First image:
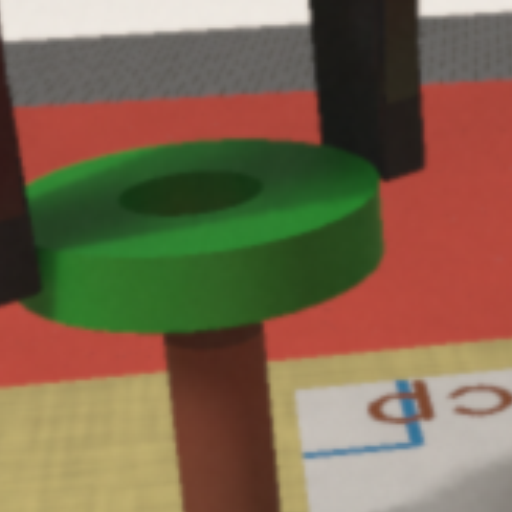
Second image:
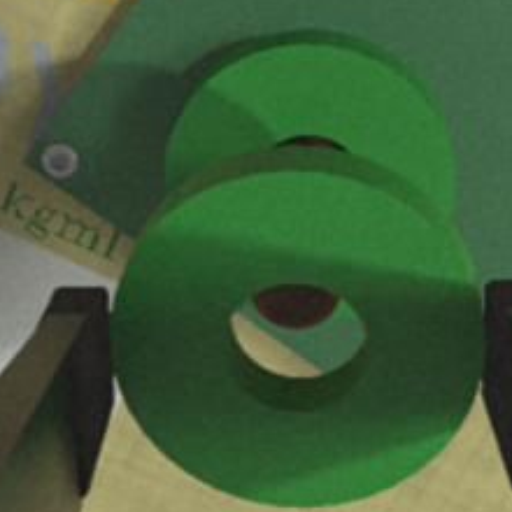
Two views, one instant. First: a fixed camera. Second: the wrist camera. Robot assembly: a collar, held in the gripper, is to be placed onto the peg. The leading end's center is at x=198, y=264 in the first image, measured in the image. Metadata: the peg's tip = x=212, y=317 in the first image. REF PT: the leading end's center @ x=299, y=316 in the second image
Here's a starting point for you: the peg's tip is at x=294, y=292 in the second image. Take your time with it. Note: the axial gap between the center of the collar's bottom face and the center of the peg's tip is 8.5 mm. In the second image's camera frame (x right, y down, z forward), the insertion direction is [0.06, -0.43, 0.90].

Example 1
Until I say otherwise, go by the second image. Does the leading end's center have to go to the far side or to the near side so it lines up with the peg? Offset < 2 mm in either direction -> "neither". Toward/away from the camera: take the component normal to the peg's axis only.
neither
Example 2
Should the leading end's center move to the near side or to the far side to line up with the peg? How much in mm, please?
far side, 0.2 mm
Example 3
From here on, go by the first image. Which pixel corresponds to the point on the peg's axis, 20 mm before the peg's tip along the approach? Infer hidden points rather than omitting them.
x=198, y=186
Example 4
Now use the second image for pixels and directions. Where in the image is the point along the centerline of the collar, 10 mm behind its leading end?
x=296, y=346
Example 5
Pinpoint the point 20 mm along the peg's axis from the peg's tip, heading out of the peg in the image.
x=286, y=351
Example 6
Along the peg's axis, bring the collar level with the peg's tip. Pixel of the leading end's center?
x=302, y=292
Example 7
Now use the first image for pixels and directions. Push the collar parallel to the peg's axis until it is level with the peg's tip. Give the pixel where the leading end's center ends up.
x=204, y=320
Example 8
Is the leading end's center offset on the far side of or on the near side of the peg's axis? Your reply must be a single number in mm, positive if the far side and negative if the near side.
-0.6
